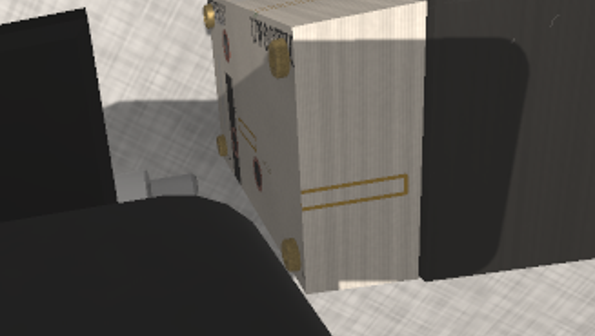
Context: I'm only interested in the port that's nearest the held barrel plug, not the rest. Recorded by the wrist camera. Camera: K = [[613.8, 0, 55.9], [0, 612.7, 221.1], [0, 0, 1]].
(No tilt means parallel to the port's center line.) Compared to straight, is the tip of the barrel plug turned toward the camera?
Yes
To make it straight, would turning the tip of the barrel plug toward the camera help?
No
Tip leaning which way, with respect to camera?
Toward the camera.
